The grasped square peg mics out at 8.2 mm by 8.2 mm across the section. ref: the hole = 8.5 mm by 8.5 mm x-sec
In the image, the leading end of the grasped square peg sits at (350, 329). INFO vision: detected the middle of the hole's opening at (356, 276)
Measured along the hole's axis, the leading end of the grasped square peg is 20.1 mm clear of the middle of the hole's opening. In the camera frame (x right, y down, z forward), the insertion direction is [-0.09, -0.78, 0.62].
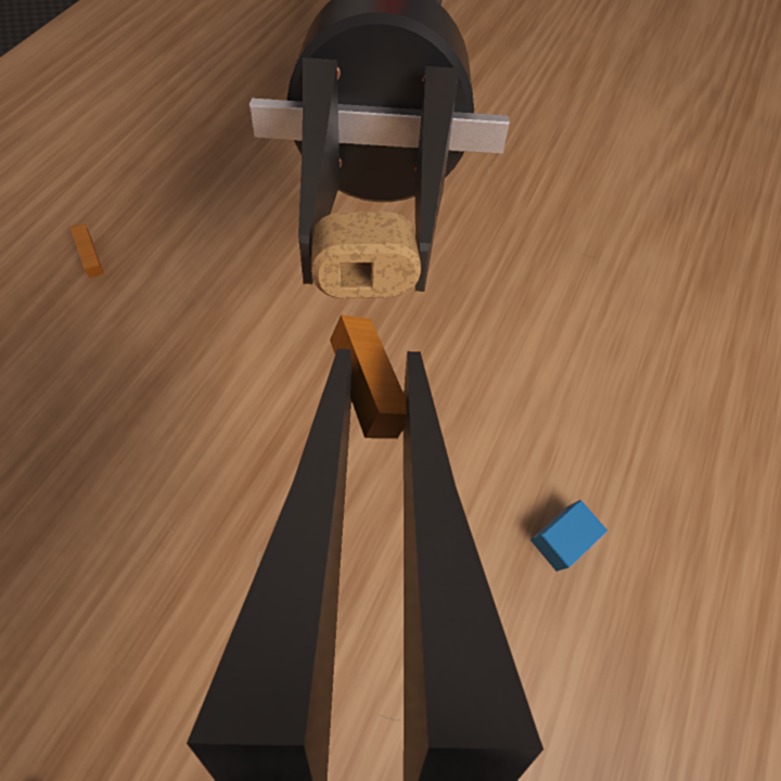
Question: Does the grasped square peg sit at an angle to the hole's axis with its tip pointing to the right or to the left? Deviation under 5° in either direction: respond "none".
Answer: left
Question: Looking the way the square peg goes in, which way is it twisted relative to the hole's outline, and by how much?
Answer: Clockwise, 22°
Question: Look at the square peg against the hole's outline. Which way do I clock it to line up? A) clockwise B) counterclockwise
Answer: B
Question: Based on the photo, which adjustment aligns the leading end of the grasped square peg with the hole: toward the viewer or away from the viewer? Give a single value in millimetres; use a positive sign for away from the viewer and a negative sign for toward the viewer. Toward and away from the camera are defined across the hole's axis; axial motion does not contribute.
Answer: 0.2
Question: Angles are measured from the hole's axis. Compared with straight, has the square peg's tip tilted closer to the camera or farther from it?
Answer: Farther from the camera.
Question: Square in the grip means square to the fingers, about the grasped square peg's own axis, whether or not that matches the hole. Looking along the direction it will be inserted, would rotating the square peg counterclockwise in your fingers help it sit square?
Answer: Yes
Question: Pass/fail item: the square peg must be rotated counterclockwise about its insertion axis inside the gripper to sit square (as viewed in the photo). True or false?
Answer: True
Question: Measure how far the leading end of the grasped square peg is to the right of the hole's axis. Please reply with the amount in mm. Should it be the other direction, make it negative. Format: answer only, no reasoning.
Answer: -2.6
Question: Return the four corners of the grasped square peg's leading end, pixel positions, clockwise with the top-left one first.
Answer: (340, 314), (371, 318), (359, 343), (329, 339)
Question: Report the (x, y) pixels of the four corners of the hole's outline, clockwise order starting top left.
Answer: (340, 264), (372, 263), (371, 287), (340, 288)
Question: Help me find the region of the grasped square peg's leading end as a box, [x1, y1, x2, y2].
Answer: [329, 314, 371, 343]
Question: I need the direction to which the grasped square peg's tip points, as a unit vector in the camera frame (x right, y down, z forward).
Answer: [-0.30, -0.72, 0.62]
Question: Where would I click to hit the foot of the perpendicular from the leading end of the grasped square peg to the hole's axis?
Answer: (360, 329)
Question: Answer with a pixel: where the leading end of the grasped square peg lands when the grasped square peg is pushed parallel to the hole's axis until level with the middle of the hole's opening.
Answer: (346, 276)
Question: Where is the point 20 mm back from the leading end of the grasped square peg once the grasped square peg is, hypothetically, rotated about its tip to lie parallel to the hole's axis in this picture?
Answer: (354, 392)
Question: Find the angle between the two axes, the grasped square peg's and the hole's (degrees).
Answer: 13
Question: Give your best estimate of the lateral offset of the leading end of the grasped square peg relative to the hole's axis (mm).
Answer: 2.6
